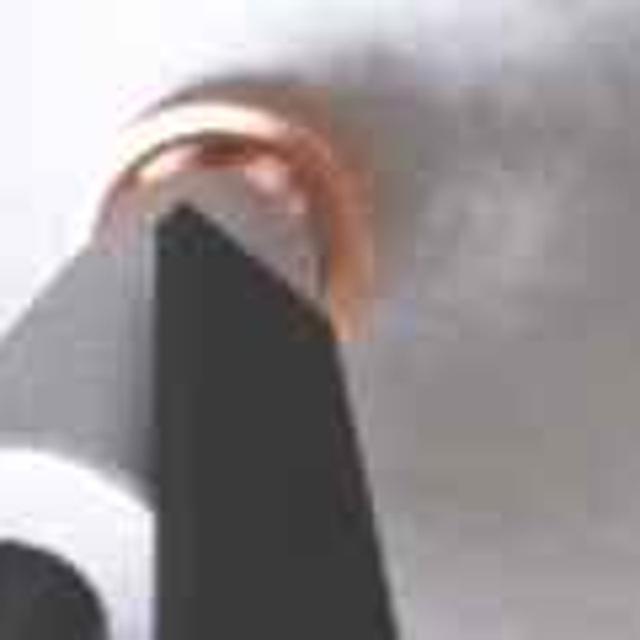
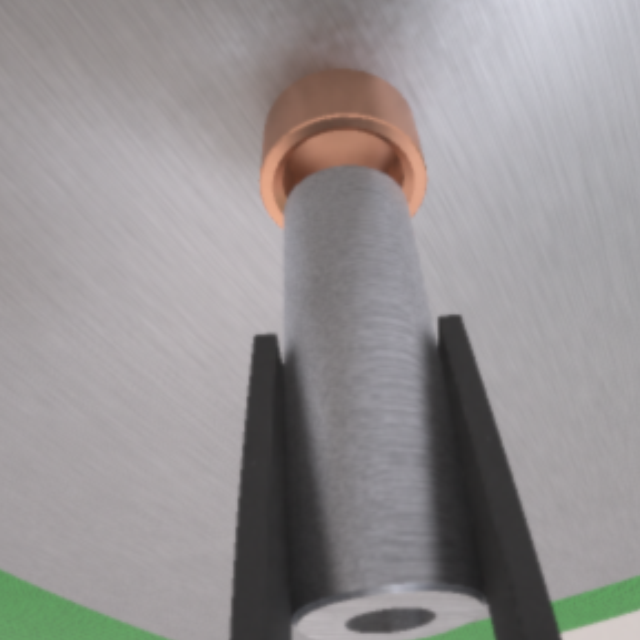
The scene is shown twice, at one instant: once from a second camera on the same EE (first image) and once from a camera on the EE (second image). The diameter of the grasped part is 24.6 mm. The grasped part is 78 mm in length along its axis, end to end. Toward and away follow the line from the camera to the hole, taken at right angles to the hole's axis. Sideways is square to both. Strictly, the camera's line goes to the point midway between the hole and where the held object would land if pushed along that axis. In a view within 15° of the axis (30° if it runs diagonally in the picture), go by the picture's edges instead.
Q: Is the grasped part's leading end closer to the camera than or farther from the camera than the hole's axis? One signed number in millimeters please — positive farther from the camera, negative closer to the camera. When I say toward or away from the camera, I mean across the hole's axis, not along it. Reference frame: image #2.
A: 0.0
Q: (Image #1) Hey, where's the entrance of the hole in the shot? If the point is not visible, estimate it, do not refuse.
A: (216, 257)
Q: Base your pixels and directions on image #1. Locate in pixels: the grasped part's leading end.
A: (204, 280)
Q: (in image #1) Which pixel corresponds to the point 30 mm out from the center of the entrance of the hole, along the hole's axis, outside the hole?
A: (174, 336)
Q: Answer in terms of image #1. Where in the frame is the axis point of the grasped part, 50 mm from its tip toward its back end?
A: (110, 454)
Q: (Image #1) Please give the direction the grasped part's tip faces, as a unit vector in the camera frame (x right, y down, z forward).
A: [0.17, -0.35, 0.92]
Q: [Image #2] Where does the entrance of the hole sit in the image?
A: (343, 187)
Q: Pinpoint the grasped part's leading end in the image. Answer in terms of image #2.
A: (346, 216)
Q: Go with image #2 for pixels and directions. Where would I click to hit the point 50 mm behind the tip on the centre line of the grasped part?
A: (368, 434)
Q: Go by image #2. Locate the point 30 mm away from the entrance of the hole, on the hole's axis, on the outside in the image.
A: (352, 289)
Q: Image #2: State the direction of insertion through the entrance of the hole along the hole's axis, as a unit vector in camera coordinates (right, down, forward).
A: [-0.10, -0.74, 0.66]
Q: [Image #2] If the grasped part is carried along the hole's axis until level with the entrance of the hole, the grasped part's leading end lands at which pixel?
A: (343, 187)
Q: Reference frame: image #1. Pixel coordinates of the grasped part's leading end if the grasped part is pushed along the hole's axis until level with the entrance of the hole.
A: (216, 258)
